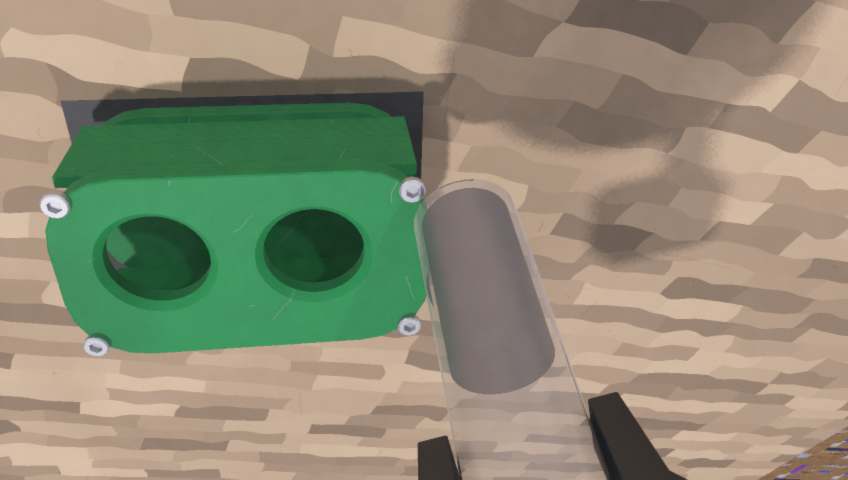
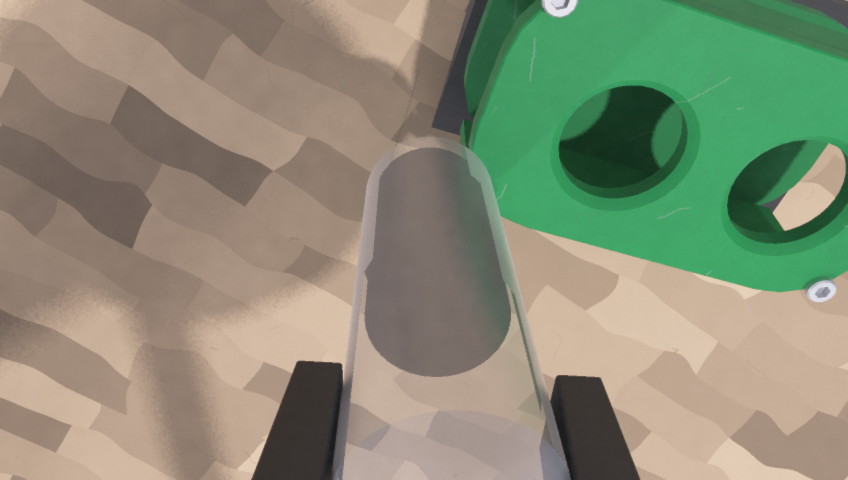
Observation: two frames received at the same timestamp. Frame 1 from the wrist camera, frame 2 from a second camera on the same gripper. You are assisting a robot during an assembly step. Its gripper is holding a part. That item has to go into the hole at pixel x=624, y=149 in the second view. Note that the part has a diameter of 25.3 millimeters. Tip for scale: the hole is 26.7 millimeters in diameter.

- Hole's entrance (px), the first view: (314, 256)
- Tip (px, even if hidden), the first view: (464, 217)
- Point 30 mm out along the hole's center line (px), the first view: (315, 331)
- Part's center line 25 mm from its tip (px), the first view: (484, 291)
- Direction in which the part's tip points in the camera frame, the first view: [-0.13, -0.67, 0.73]
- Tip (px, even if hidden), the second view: (429, 194)
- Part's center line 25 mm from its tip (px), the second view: (433, 254)
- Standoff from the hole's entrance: 10.7 mm
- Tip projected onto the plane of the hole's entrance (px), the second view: (429, 168)
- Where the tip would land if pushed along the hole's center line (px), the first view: (457, 195)
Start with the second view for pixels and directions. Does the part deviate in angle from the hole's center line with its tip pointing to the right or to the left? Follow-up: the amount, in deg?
Left, 4°
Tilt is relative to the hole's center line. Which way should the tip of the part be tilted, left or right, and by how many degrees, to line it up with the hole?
Right, 4 degrees
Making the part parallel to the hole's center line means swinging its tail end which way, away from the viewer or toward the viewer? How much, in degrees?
Away, 7°
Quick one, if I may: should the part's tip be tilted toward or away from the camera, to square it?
Toward
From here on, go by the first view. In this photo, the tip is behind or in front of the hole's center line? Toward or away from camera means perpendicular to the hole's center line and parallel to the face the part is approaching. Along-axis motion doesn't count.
In front
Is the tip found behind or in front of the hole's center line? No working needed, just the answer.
In front
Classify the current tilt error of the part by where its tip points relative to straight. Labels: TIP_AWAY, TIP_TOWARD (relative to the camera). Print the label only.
TIP_TOWARD
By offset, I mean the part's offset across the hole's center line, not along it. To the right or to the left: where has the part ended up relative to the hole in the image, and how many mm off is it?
To the right, 39.1 mm
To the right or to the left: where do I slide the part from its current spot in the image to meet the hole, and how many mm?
To the left, 39.1 mm
